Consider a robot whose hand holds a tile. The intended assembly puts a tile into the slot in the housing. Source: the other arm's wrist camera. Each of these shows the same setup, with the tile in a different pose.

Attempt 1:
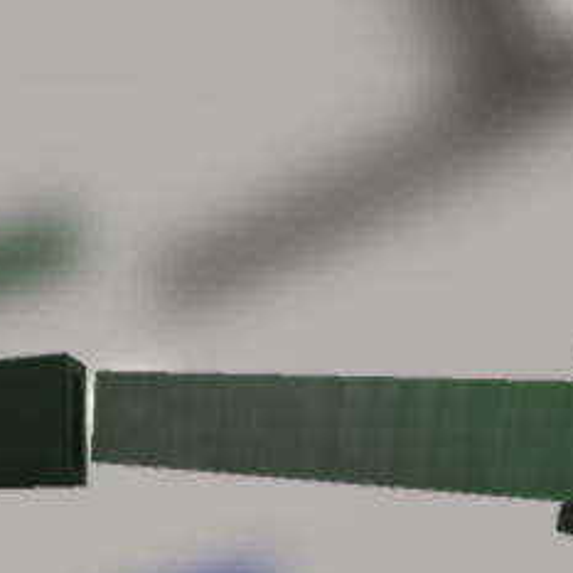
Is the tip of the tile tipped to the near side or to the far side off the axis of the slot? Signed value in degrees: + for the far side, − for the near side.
6
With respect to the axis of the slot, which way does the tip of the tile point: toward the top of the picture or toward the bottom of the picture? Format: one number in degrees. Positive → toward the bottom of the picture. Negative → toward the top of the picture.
-6
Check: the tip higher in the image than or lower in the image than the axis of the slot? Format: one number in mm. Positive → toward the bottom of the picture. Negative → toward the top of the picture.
-0.6
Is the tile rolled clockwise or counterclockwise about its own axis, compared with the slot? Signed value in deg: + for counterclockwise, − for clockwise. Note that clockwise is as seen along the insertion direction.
8
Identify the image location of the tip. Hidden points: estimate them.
(96, 417)
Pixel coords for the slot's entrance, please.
(77, 421)

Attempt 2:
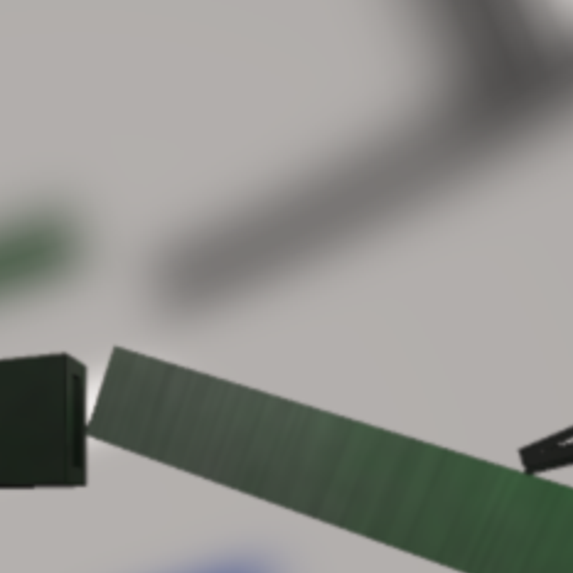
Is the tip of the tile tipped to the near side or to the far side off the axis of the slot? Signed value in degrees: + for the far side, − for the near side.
5
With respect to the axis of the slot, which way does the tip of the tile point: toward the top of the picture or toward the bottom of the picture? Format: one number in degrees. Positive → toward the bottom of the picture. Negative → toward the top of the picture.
-21
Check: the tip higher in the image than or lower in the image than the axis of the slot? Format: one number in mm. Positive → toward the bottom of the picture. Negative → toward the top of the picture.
-4.9
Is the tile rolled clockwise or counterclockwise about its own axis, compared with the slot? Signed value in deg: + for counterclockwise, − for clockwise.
5
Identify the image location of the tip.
(102, 391)
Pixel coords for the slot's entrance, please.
(77, 421)

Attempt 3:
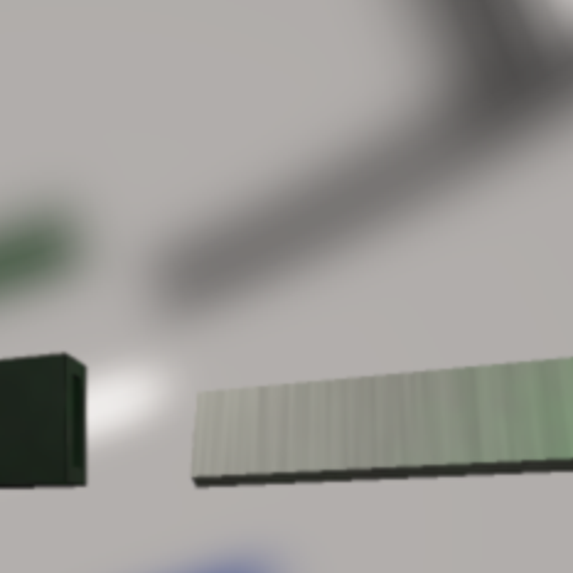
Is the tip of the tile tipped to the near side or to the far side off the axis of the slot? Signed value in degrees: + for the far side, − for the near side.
1
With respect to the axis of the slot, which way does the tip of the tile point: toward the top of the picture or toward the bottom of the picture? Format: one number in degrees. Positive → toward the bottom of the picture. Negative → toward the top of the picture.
1
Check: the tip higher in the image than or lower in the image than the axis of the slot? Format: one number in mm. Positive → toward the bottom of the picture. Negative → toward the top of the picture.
4.2
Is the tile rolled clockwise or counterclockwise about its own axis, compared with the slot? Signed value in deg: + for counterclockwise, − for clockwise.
-23
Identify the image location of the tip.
(195, 439)
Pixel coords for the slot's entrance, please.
(77, 421)

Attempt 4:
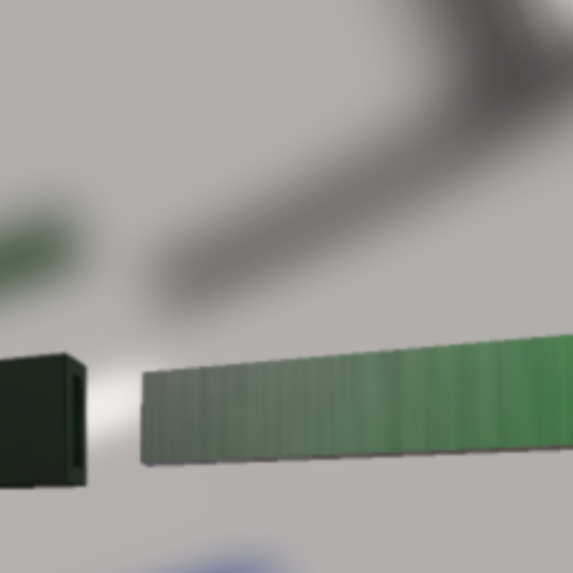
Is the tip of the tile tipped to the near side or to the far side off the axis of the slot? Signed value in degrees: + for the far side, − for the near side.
0
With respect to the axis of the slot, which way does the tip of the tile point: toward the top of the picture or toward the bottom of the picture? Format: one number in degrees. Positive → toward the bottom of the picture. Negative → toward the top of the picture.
0
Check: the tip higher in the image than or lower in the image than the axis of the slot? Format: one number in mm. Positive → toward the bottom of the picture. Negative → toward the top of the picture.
0.4
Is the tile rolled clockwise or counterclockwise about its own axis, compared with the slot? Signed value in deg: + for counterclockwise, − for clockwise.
-5
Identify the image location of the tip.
(143, 420)
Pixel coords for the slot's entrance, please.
(77, 421)

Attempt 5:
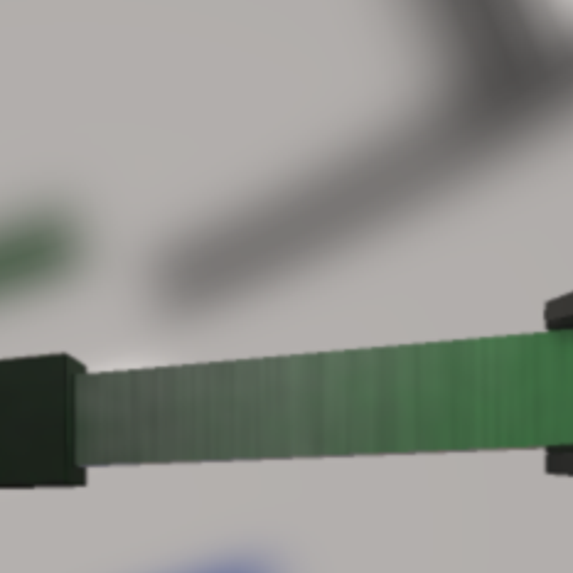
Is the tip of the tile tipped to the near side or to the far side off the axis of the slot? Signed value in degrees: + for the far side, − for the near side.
0
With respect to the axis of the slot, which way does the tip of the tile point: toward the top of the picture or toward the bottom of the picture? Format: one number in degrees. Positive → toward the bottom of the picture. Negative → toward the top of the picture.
0
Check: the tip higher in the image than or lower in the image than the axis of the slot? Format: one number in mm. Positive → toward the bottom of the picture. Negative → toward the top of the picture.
0.0
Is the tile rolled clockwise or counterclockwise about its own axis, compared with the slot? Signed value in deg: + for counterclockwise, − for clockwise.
0
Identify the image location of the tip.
(78, 421)
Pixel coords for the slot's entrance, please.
(77, 421)
